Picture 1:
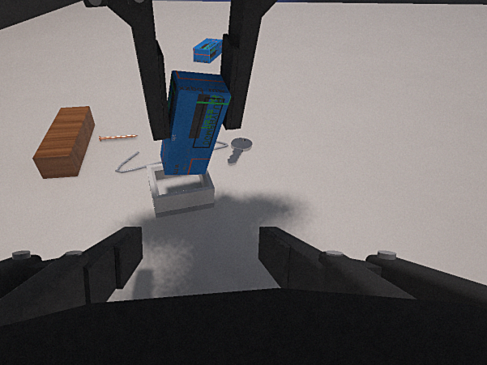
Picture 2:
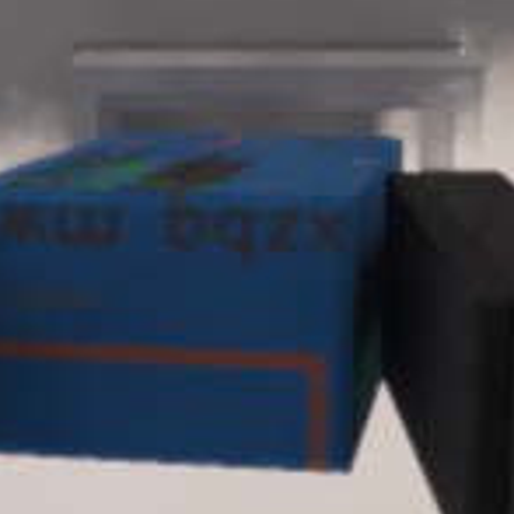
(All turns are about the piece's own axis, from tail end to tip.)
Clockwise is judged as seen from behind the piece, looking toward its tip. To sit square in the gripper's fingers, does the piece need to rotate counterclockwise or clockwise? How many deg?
0°
